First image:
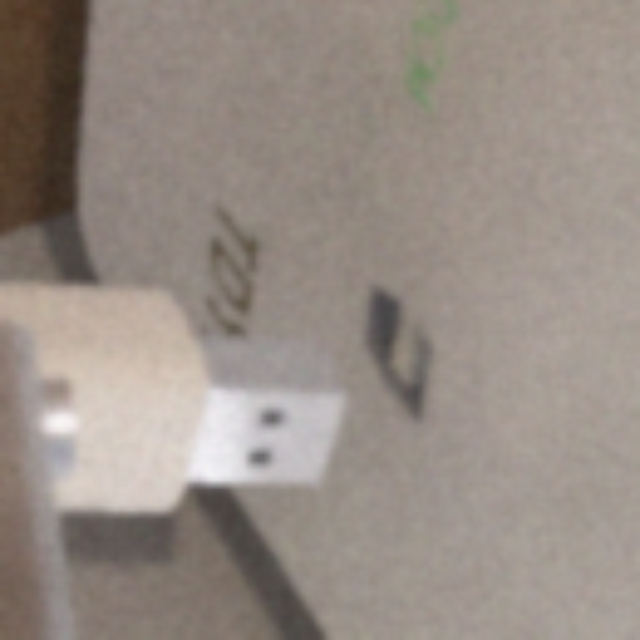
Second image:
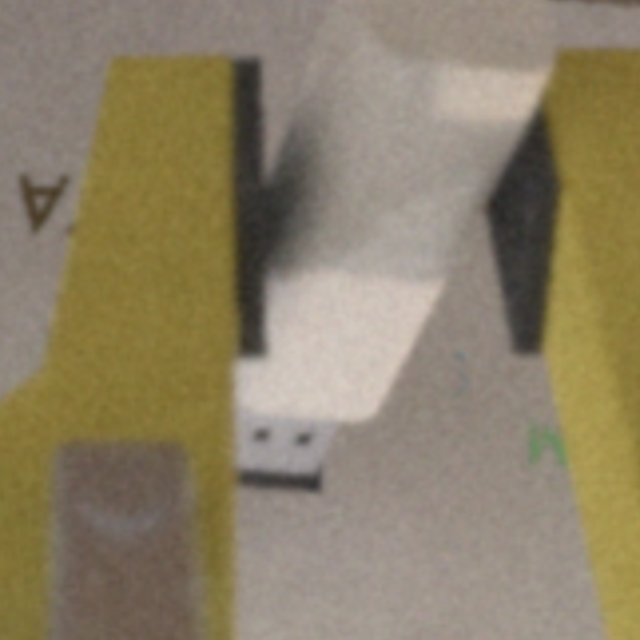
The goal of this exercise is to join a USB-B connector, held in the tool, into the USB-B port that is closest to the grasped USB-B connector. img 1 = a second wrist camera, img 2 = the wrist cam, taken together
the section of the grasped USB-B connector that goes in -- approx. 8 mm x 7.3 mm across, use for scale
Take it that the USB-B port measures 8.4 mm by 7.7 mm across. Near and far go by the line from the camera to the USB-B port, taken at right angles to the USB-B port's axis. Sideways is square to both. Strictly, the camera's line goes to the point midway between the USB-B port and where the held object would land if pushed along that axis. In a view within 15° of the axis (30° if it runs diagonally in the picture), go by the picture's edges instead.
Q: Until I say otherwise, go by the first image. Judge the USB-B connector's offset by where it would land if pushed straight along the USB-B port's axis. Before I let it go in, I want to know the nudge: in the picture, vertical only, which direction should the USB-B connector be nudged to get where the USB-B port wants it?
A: Up
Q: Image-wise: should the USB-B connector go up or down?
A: Up
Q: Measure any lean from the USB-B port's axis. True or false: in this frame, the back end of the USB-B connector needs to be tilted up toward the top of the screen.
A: False
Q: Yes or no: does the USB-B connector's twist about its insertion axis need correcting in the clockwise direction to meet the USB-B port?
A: Yes
